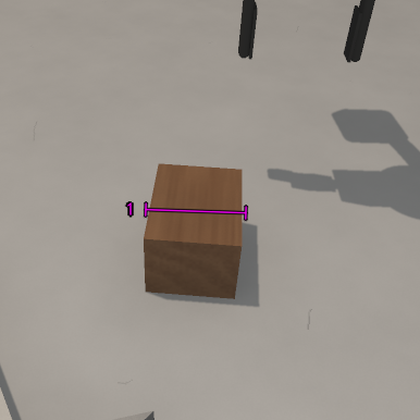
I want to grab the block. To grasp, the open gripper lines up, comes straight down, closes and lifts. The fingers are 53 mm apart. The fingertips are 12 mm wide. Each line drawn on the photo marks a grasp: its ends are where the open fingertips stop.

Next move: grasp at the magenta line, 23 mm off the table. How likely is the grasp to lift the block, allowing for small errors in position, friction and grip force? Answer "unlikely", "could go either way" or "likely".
likely
